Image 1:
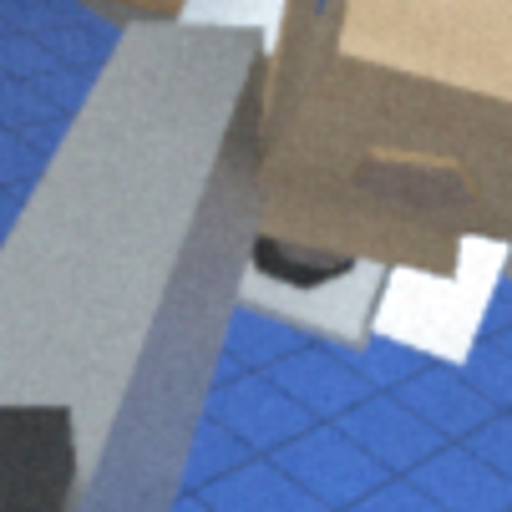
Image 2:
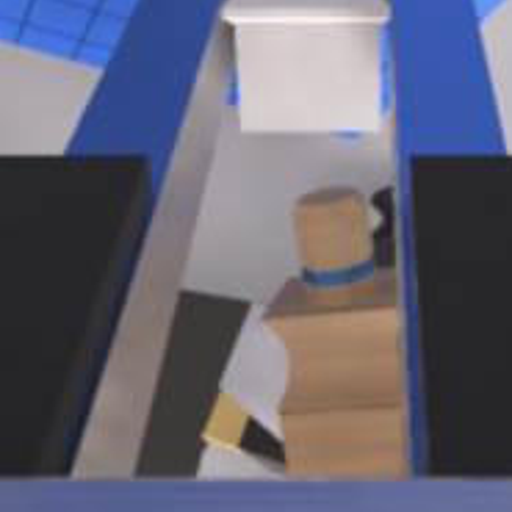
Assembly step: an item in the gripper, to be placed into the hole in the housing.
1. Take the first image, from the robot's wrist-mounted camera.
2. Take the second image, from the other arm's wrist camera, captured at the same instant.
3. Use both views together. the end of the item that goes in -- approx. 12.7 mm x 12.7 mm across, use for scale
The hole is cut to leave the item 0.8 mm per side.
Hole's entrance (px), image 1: (304, 223)
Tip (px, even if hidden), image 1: (313, 216)
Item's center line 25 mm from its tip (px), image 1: (372, 144)
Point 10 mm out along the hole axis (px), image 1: (301, 218)
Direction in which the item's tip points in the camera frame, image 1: [-0.36, 0.33, 0.87]
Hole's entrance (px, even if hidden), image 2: (314, 99)
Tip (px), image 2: (326, 195)
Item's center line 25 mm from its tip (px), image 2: (349, 327)
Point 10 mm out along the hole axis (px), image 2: (315, 149)
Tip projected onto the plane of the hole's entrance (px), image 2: (324, 100)
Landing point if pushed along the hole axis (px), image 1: (318, 227)
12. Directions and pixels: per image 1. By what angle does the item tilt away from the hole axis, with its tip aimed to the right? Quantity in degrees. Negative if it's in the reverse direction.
-15
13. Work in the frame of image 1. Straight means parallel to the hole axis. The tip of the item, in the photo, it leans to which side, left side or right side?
left
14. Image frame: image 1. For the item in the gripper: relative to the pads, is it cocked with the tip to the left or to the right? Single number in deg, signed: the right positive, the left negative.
-20
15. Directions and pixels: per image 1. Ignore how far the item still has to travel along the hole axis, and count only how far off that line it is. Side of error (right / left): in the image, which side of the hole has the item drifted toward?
Right
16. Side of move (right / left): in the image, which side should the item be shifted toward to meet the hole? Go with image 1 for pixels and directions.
Left
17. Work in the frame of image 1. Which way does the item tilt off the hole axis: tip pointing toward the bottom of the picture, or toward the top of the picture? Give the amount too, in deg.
Down, 13 deg
